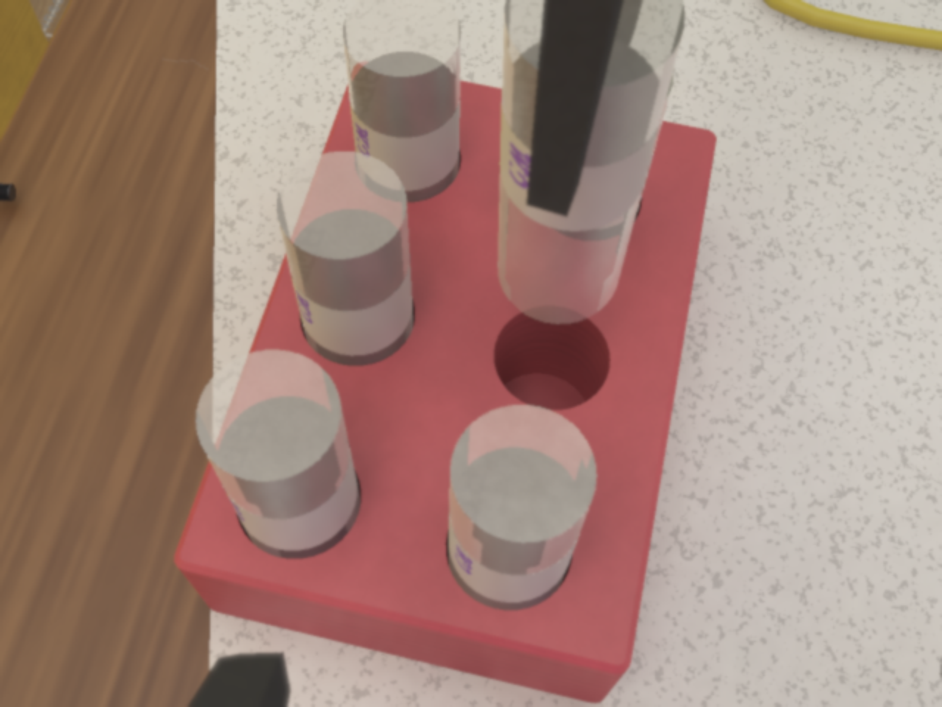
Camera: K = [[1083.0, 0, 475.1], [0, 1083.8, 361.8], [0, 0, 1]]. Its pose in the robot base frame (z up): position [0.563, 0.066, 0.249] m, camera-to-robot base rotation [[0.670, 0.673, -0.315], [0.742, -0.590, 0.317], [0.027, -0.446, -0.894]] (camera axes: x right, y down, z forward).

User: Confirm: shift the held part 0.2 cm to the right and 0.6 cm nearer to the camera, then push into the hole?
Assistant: No. Tilt the held part's upper end 5.1 degrees further from the camera, pivoting on its tip. Then make that move, and slide it straight in.
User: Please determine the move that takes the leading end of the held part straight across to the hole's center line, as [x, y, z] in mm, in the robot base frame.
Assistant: [5.5, -3.8, 0.0]
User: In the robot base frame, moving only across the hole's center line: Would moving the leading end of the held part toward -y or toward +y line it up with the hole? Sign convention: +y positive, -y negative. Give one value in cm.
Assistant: -0.4
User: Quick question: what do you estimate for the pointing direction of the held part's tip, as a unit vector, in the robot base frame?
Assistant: [-0.04, 0.08, -1.00]
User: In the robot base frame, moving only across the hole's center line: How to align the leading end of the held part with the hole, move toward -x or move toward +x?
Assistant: +x
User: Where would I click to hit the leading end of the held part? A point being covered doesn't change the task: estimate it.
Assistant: [558, 270]
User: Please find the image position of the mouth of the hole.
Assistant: [551, 356]
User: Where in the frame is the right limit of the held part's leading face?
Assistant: [612, 279]
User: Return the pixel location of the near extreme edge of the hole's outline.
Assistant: [542, 409]
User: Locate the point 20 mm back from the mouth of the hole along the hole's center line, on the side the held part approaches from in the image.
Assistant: [560, 312]
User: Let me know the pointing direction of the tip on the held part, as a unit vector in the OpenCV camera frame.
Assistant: [0.01, 0.37, 0.93]
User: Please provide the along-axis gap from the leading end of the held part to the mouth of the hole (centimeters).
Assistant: 2.6 cm
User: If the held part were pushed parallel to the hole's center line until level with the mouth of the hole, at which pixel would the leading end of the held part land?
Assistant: [547, 330]
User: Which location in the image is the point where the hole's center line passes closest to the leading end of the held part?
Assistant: [563, 298]
